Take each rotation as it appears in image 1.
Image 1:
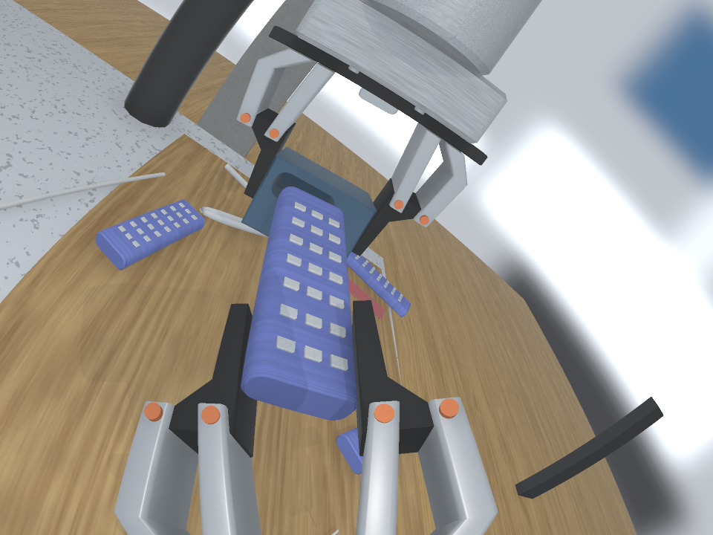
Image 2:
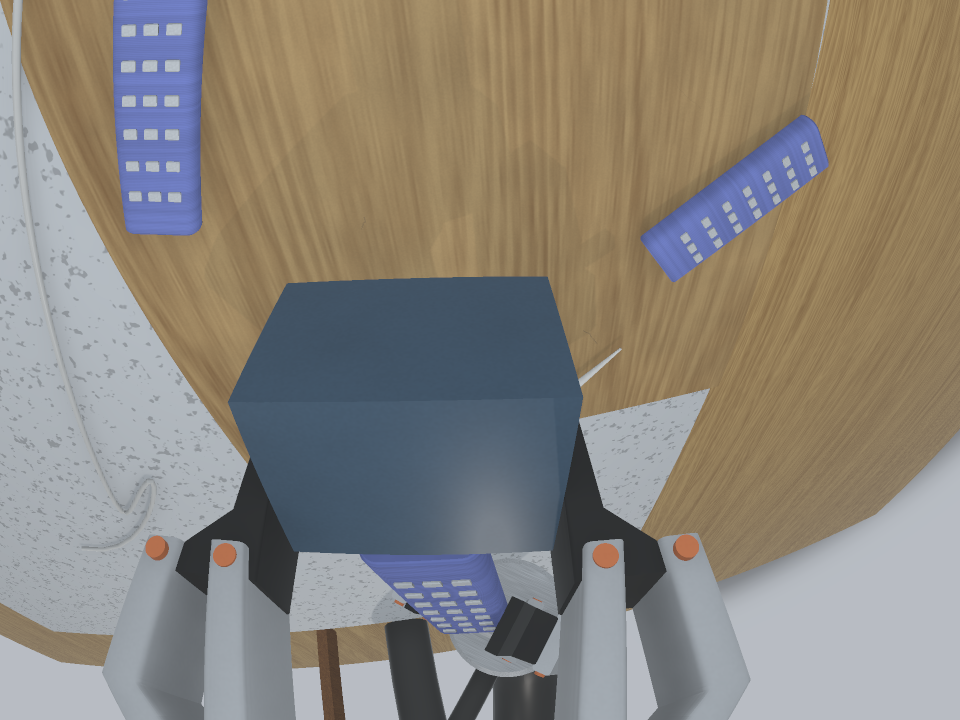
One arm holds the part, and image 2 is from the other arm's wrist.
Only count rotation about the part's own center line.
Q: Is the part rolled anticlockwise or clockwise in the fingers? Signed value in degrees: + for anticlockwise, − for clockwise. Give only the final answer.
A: -31
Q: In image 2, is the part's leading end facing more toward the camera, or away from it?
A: toward
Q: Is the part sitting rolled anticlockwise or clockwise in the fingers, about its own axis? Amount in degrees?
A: clockwise, 31 degrees
